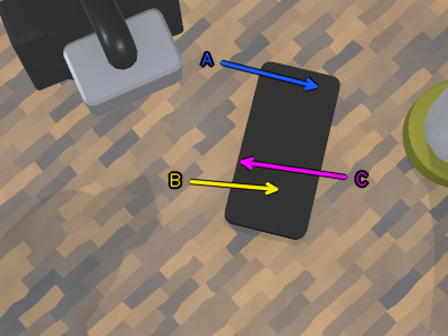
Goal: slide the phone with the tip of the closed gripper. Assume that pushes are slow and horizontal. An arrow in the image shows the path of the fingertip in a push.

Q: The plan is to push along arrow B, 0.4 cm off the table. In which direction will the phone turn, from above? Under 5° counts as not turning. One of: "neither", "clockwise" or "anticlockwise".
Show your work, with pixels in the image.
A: The push goes from (191, 181) to (276, 189).
In the image, it goes mostly right.
The center of mass is at (282, 149).
The push's line passes below the center of mass.
Pushing right, below the center of mass, turns it counterclockwise.
Answer: anticlockwise
